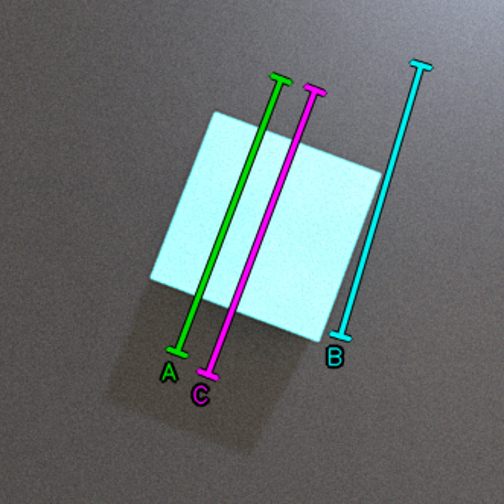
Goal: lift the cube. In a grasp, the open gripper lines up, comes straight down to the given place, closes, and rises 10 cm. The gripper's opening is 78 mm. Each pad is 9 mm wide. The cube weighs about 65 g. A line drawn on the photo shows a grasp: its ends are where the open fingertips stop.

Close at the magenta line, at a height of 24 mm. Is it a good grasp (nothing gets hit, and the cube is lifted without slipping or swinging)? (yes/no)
yes
